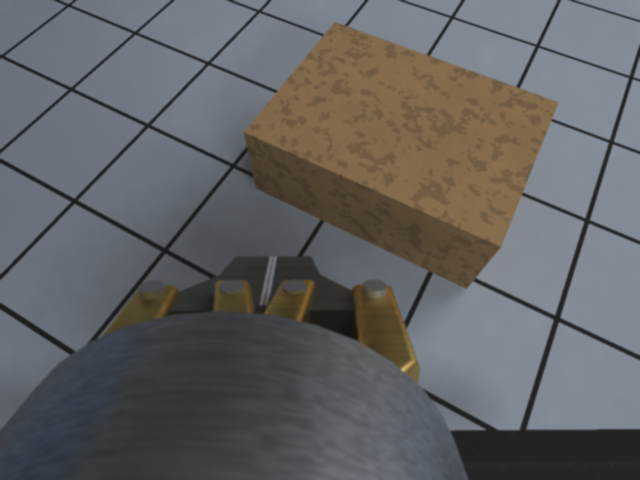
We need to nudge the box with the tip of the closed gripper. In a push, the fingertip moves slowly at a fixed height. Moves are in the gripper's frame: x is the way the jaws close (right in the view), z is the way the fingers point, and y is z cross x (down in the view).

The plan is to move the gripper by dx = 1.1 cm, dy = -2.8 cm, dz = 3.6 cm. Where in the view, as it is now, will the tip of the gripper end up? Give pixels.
[318, 142]

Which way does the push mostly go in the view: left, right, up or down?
up

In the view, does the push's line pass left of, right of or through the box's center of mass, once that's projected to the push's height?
Left of it

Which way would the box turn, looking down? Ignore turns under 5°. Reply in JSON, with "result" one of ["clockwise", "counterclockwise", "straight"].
{"result": "clockwise"}
